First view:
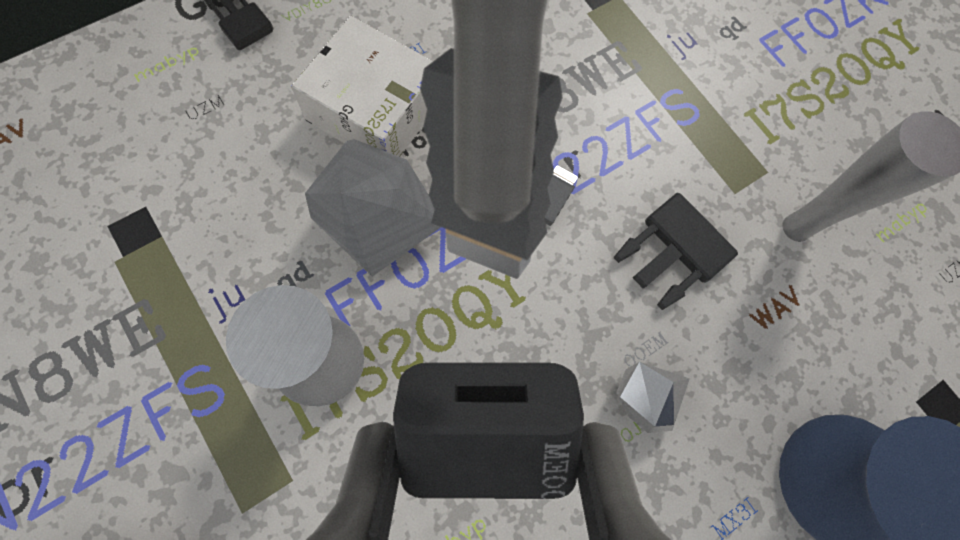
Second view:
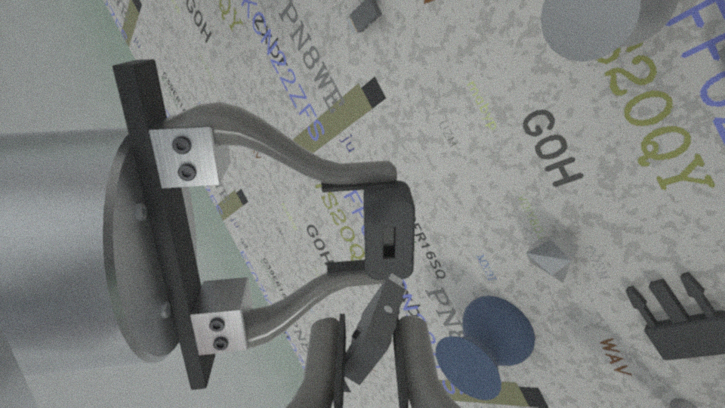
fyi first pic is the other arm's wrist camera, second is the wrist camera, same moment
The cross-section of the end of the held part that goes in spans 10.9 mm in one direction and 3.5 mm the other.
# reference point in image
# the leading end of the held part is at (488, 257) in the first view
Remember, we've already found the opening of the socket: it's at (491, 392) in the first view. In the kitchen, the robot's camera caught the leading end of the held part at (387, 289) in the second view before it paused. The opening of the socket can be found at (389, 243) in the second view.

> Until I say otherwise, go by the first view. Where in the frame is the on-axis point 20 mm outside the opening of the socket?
(491, 289)
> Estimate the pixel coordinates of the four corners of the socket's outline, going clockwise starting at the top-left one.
(457, 384), (524, 384), (526, 400), (456, 400)
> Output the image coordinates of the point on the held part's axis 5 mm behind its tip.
(488, 230)
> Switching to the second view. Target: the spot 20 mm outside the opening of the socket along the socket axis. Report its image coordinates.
(393, 277)
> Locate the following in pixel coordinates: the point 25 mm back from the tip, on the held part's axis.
(364, 356)
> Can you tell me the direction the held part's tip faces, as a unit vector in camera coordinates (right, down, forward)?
[0.25, -0.40, 0.88]
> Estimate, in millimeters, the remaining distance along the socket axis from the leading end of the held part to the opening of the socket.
26.5 mm
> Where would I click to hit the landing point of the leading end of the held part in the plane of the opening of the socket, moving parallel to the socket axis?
(383, 242)
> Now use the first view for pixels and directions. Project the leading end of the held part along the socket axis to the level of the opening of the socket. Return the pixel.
(488, 401)
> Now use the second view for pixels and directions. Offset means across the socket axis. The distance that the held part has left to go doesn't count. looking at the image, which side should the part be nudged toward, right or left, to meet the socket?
right
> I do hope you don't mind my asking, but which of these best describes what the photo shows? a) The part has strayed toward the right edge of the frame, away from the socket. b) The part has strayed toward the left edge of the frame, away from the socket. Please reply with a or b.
b
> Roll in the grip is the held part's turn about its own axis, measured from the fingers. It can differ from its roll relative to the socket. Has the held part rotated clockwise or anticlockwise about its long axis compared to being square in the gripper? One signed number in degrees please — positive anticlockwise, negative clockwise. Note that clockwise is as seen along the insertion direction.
-29
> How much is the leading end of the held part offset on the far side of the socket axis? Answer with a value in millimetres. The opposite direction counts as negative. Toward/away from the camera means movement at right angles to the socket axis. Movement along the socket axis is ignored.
-0.6
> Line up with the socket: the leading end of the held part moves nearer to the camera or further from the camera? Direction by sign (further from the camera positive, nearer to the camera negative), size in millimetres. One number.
0.6
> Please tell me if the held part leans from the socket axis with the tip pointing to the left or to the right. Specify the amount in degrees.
Right, 15 degrees
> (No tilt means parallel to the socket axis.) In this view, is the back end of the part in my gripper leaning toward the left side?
Yes
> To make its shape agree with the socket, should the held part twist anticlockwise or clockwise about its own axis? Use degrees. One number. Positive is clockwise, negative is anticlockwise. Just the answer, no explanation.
-29
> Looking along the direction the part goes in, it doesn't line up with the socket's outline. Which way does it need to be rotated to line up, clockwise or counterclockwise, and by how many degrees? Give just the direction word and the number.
counterclockwise 29
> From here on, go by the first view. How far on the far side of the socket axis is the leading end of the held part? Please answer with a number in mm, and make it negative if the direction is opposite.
-2.0
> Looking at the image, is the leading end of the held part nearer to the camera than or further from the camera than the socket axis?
Nearer
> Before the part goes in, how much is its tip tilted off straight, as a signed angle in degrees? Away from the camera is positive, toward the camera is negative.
+15°
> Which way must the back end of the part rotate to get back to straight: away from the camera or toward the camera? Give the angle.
Away from the camera, 15°
